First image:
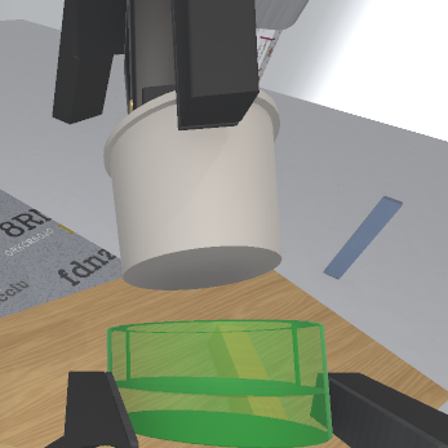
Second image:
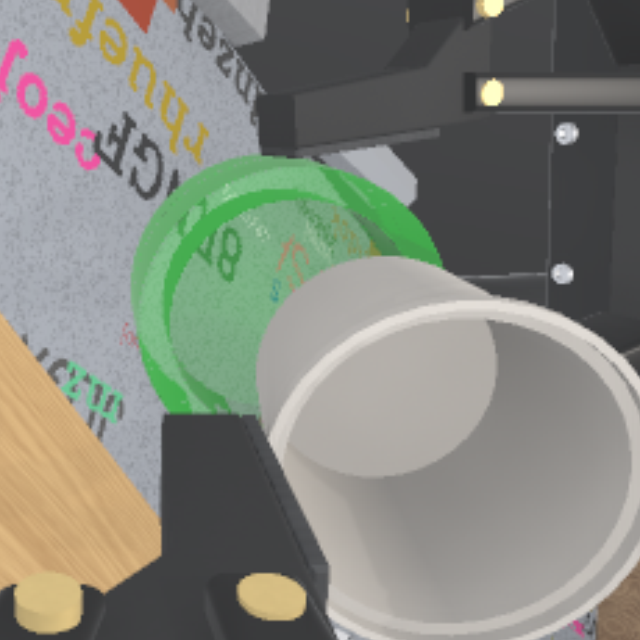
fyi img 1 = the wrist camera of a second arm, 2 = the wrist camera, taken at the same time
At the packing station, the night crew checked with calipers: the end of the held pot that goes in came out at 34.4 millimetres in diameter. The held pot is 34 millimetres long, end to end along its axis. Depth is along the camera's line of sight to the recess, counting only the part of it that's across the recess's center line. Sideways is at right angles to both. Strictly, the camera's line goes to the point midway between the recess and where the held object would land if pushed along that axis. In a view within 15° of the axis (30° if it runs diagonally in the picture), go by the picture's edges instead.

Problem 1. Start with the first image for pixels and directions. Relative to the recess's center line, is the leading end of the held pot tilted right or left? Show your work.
Leading end at (196, 272)
30 mm back along its center line: (186, 158)
If it were straight, that would be at (191, 152)
The difference has a component of 5.8 px left
At about 4.36 px/mm, that's 5.8 / 4.36 = 1.3 mm
Its tail end leans asin(1.3 / 30) = 2° that way, so its leading end points right
Final answer: right
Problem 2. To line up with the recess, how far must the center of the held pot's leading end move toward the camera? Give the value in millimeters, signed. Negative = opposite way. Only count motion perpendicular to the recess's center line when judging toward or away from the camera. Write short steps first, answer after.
The first image: leading end at (196, 272), recess at (204, 327)
The second image: leading end at (376, 371), recess at (293, 322)
Let g be the gap along the axis, d the offset away from the first image's camera, and s the offset to the right in the first image
s ≈ -1.1 mm
In the first image it looks 13.2 mm out along the axis: 1.0 g - 0.06 d = 13.2
In the second image it looks 12.9 mm out along the axis: 0.37 g - 0.78 d - 0.51 s = 12.9
Solving: g = 12.6 mm, d = -9.8 mm
Final answer: -9.8
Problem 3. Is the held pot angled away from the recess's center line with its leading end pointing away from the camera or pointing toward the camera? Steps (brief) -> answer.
Leading end at (196, 272)
30 mm back along its center line: (186, 158)
If it were straight, that would be at (191, 152)
The difference has a component of 4.3 px away from the camera
At about 1.92 px/mm, that's 4.3 / 1.92 = 2.2 mm
Its tail end leans asin(2.2 / 30) = 4° that way, so its leading end points toward the camera
Final answer: toward
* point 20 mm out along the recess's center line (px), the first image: (200, 251)
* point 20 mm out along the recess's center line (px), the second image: (329, 364)
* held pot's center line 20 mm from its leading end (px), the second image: (419, 431)
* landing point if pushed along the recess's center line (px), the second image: (349, 344)
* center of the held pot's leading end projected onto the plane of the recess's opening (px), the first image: (199, 325)
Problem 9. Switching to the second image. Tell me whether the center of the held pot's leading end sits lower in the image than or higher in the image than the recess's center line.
lower
